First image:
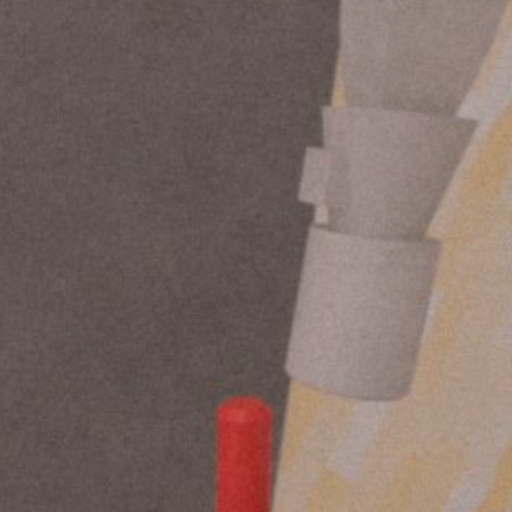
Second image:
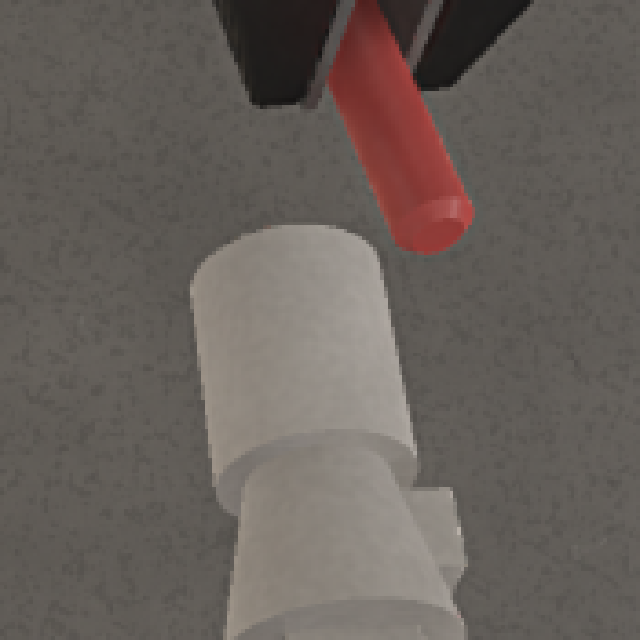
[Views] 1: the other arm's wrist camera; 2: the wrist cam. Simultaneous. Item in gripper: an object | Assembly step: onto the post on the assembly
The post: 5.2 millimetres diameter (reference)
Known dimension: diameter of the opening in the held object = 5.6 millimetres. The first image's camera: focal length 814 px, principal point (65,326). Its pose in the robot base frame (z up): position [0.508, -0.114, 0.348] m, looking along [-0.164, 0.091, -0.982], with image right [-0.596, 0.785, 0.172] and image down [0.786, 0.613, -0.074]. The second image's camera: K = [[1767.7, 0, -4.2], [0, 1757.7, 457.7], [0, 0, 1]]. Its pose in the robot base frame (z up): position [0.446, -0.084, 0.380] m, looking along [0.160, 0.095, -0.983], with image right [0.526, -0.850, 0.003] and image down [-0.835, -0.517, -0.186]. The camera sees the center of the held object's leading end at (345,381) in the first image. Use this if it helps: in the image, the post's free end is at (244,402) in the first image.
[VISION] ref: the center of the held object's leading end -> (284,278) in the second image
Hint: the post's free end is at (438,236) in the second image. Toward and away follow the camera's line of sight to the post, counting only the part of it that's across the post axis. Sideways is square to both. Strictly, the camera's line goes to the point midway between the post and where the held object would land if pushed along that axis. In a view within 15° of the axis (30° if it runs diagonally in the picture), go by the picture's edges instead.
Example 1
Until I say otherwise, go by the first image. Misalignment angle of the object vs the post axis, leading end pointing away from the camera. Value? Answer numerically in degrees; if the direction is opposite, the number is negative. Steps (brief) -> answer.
If it were straight, the object would be seen about 68° from end-on
It's seen about 75° from end-on
Its back end leans 75 - 68 = 7° farther from the camera, so its leading end points closer to the camera
Final answer: -7
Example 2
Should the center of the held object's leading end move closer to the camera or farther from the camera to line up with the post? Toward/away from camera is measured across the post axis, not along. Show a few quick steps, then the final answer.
The first image: leading end at (345,381), post at (244,402)
The second image: leading end at (284,278), post at (438,236)
Let g be the gap along the axis, d the offset away from the first image's camera, and s the offset to the right in the first image
s ≈ 9.4 mm
In the first image it looks 2.4 mm out along the axis: 0.92 g + 0.4 d - 0.03 s = 2.4
In the second image it looks -9.4 mm across the axis (right is positive): -0.76 d - 0.66 s = -9.4
Solving: g = 1.1 mm, d = 4.2 mm
Final answer: closer
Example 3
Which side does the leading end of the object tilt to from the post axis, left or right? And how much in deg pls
left, 7°
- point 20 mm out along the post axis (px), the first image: (247,193)
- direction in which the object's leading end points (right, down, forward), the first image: [-0.10, 0.96, 0.25]
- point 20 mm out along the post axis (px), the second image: (556,502)
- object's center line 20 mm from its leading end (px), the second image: (329,566)
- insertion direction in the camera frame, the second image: [-0.20, -0.83, 0.53]
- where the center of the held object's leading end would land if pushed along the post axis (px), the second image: (279,265)
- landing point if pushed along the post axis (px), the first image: (345,391)
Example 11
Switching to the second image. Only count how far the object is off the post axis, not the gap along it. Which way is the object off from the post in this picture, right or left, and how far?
Left, 9.6 mm
